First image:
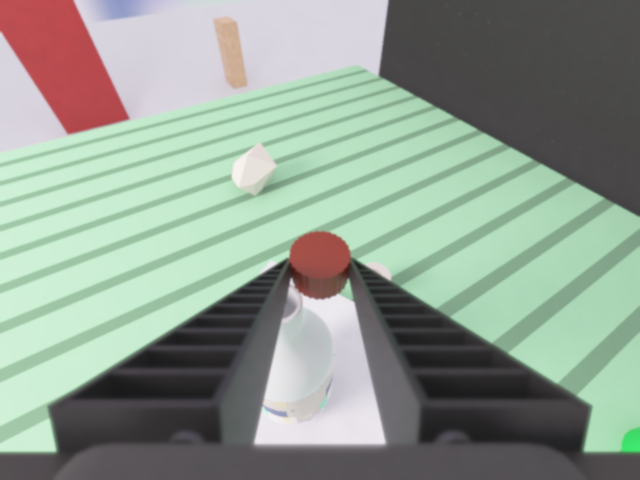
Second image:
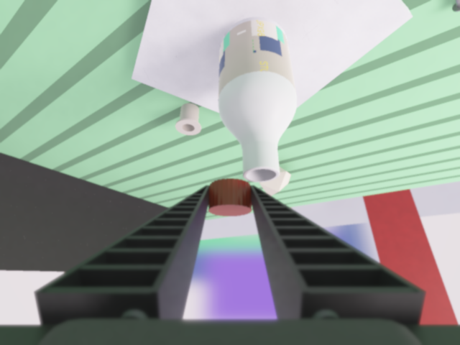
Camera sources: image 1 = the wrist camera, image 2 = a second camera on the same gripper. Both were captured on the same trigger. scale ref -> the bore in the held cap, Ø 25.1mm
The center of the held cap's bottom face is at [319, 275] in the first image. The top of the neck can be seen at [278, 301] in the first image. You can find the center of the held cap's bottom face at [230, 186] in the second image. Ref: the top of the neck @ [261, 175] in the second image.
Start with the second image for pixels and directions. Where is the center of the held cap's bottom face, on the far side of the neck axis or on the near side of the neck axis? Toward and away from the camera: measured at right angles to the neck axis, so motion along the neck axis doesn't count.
far side
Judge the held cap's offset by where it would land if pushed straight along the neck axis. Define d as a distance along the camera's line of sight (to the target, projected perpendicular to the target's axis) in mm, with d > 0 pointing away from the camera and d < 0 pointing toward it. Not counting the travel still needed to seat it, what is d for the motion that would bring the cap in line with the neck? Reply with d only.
-12.7
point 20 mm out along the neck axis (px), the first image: [273, 277]
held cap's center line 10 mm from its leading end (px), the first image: [319, 263]
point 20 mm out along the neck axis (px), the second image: [263, 205]
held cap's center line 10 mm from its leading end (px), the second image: [230, 200]
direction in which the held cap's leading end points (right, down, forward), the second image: [0.00, -0.91, 0.42]
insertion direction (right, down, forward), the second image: [0.00, -0.91, 0.42]
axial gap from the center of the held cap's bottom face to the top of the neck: 1.9 mm
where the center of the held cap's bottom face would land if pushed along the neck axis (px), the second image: [230, 183]
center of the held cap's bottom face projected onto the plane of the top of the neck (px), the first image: [319, 277]
